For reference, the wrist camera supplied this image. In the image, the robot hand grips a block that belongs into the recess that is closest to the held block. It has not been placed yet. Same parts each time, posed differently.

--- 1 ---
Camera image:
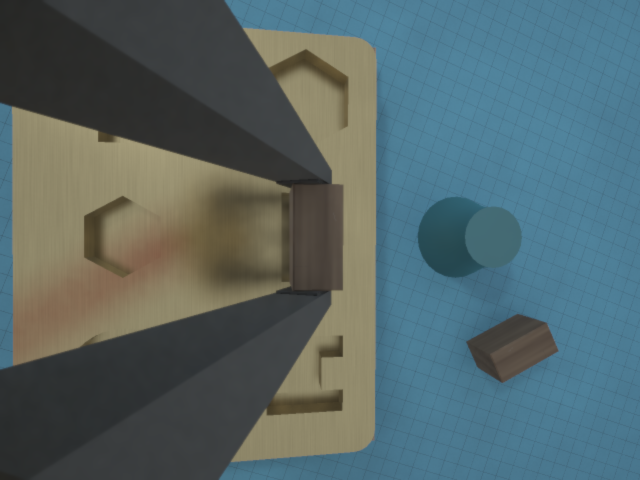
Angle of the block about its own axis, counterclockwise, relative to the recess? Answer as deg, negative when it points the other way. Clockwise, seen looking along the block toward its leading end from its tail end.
0

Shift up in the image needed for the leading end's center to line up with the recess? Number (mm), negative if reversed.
0.0

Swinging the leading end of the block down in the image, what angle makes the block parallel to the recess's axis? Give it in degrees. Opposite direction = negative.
0

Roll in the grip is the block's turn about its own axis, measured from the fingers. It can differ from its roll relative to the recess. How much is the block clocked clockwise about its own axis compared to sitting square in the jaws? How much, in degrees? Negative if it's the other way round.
0

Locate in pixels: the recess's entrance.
(305, 237)

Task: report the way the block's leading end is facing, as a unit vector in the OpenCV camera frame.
[-0.14, -0.01, 0.99]

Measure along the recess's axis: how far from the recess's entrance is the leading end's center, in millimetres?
Hard to tell from nearly end-on: about 20 to 38 mm. A look from the side would help.

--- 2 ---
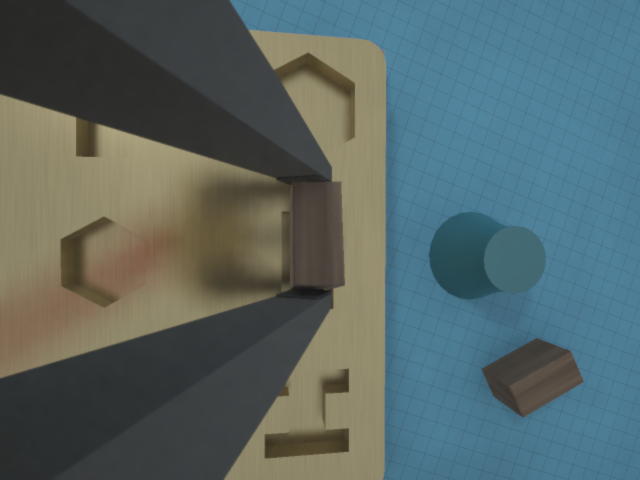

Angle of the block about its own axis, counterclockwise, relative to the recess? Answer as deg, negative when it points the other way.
0

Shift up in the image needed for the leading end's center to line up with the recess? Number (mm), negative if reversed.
-7.5

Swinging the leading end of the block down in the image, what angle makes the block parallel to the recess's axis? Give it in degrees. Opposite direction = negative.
-11

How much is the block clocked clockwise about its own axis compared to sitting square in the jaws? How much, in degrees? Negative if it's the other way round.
0

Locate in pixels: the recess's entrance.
(307, 260)

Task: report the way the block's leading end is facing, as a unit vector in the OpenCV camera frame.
[-0.13, 0.18, 0.97]

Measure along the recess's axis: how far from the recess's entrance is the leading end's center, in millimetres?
Hard to tell from nearly end-on: about 4 to 20 mm. A look from the side would help.

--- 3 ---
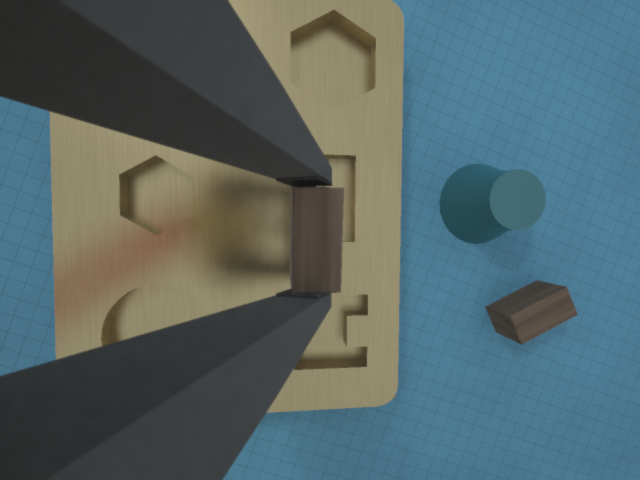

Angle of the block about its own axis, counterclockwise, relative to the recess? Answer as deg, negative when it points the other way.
0

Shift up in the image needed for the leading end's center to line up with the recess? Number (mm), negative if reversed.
15.9

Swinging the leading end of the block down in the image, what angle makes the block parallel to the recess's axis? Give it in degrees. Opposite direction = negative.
6

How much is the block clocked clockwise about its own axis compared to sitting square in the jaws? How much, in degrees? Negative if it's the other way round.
0

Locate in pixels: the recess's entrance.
(332, 198)

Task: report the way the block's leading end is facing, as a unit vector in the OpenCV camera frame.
[-0.12, -0.15, 0.98]

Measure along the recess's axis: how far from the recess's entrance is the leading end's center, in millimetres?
Hard to tell from nearly end-on: about 22 to 40 mm. A look from the side would help.

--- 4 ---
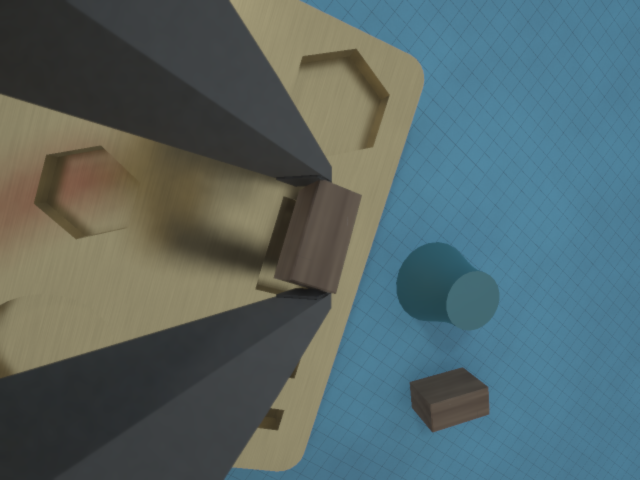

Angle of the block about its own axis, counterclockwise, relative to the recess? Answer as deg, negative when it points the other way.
-2

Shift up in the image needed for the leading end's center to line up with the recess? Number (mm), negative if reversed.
-5.8

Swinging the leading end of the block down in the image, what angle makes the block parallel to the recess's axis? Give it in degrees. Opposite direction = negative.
-12

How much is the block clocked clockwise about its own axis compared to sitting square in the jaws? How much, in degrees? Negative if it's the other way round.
18

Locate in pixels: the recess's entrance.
(293, 250)

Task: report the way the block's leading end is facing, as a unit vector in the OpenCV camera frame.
[-0.36, 0.07, 0.93]

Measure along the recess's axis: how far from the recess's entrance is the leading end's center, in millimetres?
Hard to tell from nearly end-on: about 7 to 24 mm. A look from the side would help.

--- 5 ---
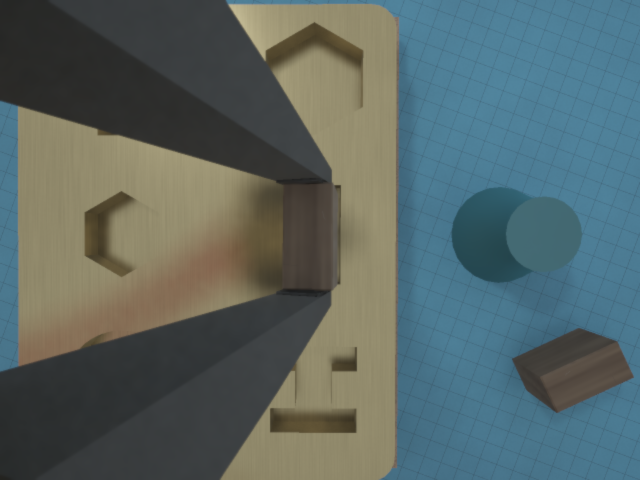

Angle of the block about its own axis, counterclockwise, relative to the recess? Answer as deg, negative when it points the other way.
0

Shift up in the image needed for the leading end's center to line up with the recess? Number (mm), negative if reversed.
1.9

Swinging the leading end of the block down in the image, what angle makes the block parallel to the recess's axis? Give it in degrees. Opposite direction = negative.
-3

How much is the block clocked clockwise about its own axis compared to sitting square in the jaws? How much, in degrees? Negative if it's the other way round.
0

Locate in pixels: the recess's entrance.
(313, 234)

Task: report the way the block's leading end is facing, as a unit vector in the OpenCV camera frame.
[0.12, 0.04, 0.99]

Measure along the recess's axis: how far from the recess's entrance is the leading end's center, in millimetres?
Hard to tell from nearly end-on: about 1 to 17 mm. A look from the side would help.

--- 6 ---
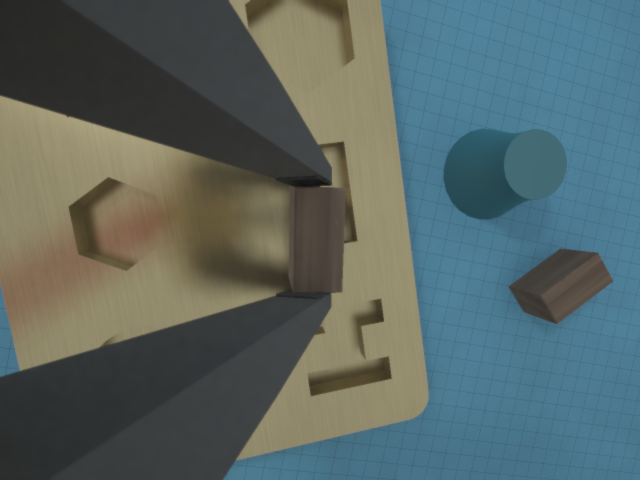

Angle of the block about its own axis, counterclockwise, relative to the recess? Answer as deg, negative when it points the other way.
-9

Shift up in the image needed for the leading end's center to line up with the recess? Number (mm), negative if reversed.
15.0

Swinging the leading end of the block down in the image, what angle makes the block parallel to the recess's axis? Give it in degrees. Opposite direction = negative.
6

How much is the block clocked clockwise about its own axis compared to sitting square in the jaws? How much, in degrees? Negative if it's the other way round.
0

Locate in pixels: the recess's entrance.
(324, 195)

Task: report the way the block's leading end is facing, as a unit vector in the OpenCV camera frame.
[-0.16, -0.17, 0.97]

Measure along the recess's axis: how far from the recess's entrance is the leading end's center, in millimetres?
Hard to tell from nearly end-on: about 0 to 15 mm. A look from the side would help.

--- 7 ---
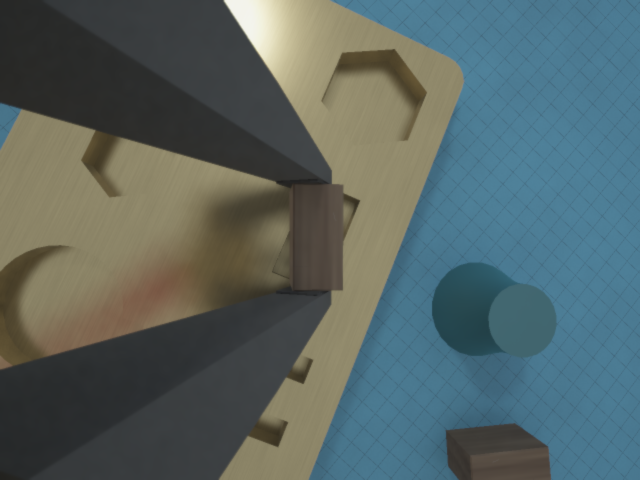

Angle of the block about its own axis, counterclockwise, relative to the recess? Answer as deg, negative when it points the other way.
23

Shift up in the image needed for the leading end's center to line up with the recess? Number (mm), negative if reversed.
0.9

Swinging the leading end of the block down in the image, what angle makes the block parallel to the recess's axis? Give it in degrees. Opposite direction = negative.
4

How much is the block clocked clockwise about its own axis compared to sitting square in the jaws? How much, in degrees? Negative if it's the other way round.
0

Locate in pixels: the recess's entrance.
(316, 235)

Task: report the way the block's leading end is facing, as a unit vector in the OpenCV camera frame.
[-0.14, -0.01, 0.99]

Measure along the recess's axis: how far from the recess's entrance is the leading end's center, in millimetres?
Hard to tell from nearly end-on: about 0 to 14 mm. A look from the side would help.

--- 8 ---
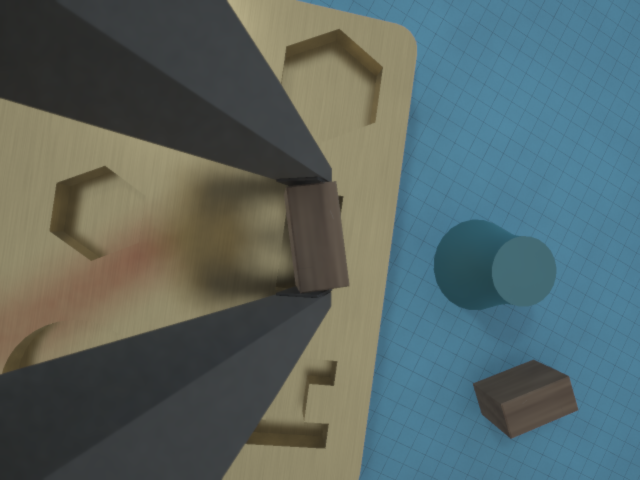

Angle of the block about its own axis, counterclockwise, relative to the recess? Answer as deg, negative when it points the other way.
15

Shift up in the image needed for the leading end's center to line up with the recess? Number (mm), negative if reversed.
-2.2

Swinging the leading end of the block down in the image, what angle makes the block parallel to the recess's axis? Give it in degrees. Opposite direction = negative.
0

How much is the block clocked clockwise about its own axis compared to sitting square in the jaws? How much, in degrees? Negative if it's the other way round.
-8

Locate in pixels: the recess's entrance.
(309, 242)

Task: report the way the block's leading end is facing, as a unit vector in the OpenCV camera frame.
[-0.14, -0.01, 0.99]

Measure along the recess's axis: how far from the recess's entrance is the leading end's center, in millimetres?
Hard to tell from nearly end-on: about 0 to 13 mm. A look from the side would help.
